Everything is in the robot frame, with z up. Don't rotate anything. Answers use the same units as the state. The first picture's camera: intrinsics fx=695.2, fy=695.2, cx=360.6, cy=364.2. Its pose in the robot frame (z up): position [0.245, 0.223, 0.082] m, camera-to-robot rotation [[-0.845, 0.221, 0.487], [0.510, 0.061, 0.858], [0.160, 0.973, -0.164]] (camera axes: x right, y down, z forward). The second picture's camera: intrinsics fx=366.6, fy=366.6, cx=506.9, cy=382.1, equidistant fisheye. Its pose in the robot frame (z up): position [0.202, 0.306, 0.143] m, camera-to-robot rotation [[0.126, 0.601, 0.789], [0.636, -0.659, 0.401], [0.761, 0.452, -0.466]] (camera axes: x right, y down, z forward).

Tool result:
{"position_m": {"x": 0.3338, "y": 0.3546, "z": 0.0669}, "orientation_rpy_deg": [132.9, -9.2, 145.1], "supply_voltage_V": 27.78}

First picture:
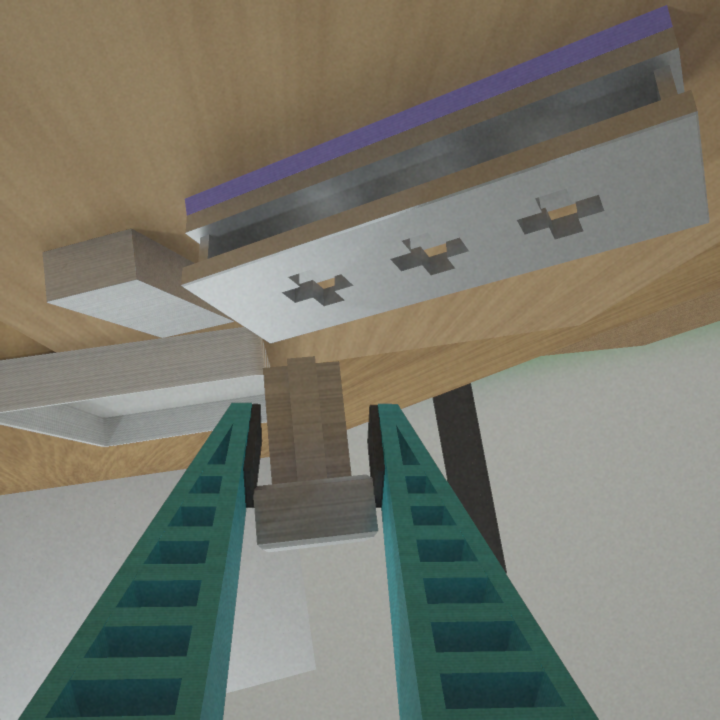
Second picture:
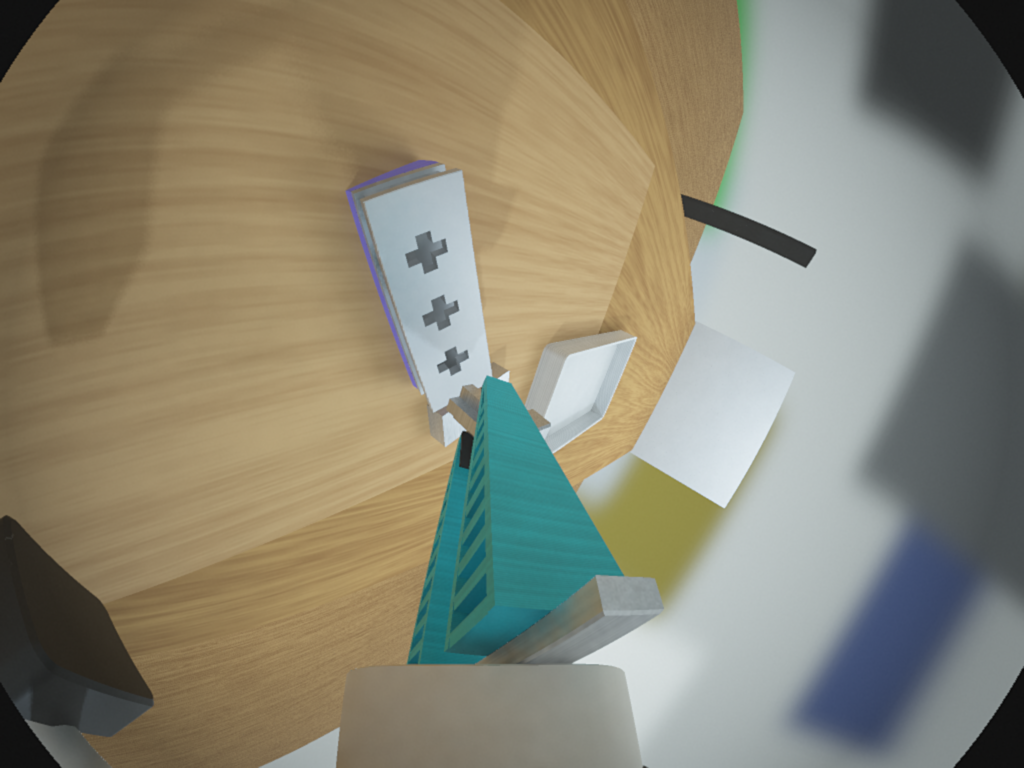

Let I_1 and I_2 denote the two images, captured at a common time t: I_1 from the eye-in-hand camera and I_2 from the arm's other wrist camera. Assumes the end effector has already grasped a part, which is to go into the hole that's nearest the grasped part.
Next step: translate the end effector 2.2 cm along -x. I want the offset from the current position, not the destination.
{"x": -0.0220, "y": 0.0000, "z": 0.0000}
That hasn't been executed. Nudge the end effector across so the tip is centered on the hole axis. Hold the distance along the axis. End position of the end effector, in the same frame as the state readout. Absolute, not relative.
{"x": 0.3351, "y": 0.3628, "z": 0.0693}
